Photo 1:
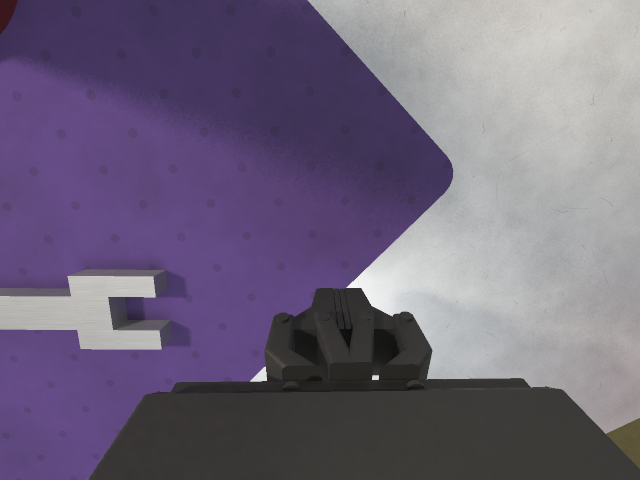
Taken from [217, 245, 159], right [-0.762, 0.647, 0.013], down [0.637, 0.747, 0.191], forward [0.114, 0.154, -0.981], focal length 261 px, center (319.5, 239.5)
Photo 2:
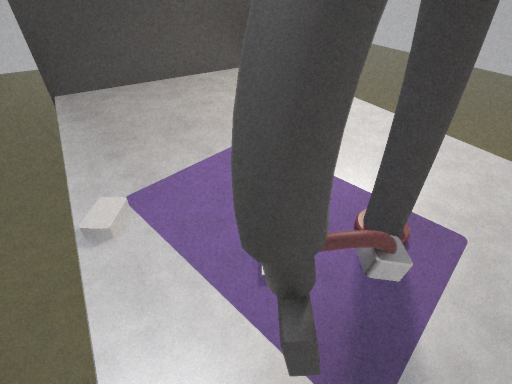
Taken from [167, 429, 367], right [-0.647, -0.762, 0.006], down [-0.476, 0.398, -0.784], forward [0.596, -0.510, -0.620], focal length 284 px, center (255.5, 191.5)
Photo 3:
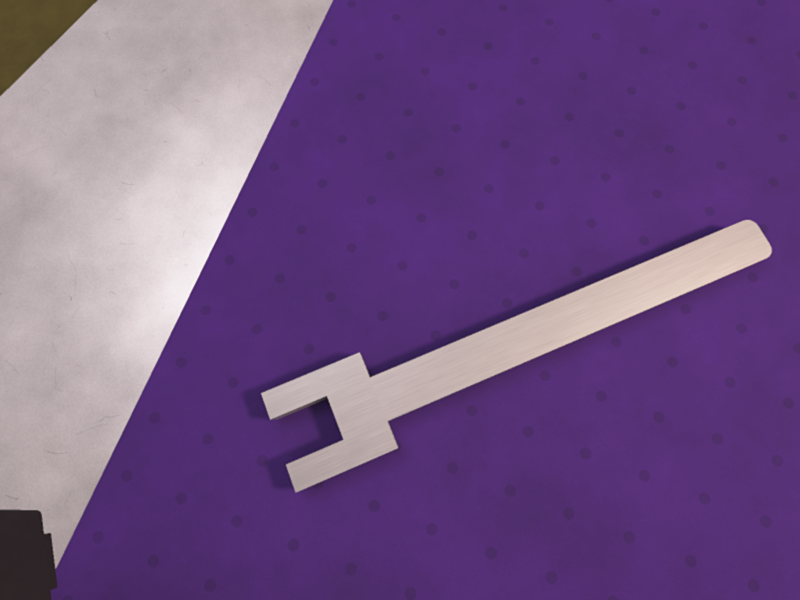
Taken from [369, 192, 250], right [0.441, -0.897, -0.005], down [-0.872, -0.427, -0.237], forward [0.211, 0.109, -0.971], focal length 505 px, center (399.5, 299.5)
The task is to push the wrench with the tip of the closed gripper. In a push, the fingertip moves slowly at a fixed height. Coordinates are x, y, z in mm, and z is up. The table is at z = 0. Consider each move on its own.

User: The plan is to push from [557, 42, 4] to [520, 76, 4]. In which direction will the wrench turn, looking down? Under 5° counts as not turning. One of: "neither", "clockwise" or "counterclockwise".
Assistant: neither

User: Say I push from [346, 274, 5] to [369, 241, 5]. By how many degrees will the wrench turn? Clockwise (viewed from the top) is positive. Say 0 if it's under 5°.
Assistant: 0
